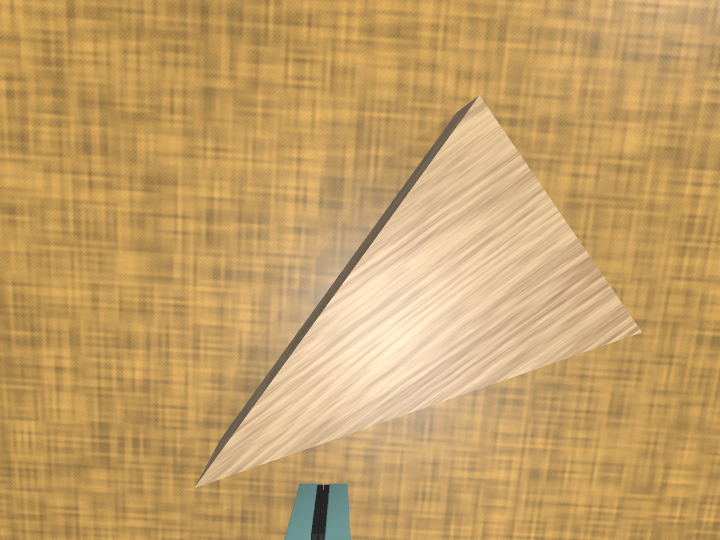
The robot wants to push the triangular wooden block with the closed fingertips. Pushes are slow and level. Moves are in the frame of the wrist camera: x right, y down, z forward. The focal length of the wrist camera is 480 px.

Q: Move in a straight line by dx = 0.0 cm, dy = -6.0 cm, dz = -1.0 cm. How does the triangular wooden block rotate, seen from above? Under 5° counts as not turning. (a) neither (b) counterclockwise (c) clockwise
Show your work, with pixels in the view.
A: The push goes from (323, 501) to (322, 315).
In the view, it goes mostly up.
The center of mass is at (425, 302).
The push's line passes left of the center of mass.
Pushing up, left of the center of mass, turns it clockwise.
Answer: c

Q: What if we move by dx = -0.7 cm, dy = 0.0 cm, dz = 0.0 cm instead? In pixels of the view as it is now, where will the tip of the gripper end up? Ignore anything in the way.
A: (302, 501)
